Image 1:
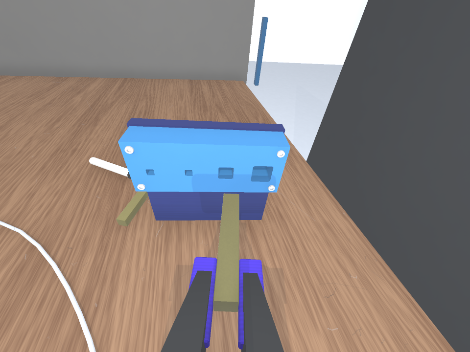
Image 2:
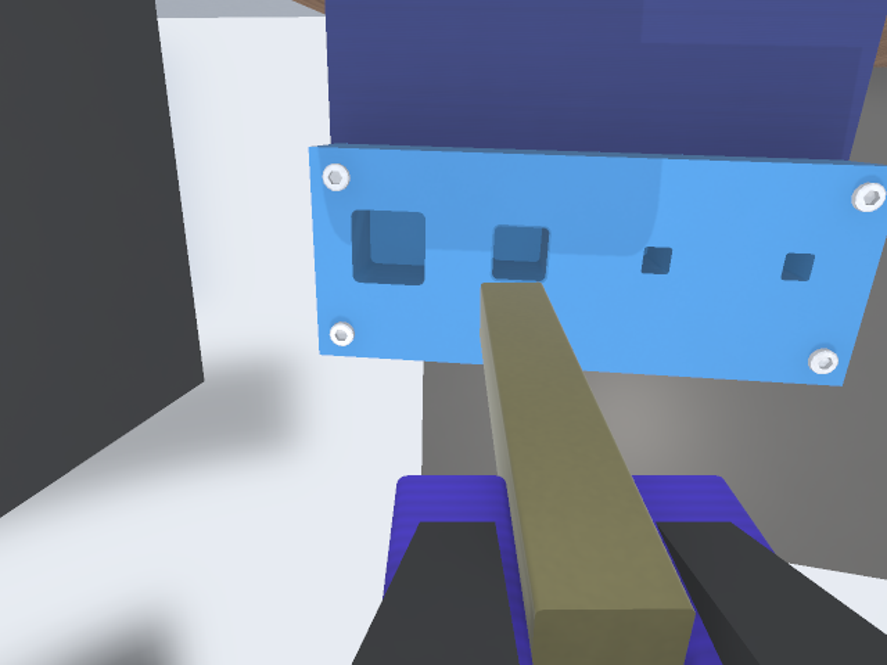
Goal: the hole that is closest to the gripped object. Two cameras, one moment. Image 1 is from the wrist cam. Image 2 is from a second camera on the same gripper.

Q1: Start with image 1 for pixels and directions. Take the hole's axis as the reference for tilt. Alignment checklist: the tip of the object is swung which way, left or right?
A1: right
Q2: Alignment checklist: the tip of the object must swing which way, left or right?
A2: left
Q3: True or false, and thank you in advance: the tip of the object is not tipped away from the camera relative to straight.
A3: False
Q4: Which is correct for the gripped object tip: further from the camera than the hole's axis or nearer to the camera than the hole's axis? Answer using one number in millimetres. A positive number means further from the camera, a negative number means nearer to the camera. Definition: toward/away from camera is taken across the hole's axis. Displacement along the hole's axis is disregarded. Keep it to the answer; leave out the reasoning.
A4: -2.8
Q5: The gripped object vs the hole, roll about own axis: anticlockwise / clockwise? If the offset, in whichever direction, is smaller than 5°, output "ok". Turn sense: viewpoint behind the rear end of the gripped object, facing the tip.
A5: ok
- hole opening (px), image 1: [225, 173]
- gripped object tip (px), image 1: [231, 199]
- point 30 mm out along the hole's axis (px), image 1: [227, 204]
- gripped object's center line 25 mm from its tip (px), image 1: [229, 233]
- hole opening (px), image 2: [520, 254]
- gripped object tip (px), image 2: [510, 311]
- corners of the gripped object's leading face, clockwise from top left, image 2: [480, 282], [542, 282], [539, 338], [479, 339]
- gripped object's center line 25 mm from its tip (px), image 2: [532, 391]
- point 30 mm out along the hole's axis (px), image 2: [527, 296]
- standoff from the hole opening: 28.2 mm
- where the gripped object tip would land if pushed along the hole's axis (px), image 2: [507, 268]
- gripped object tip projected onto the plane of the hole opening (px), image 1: [229, 170]
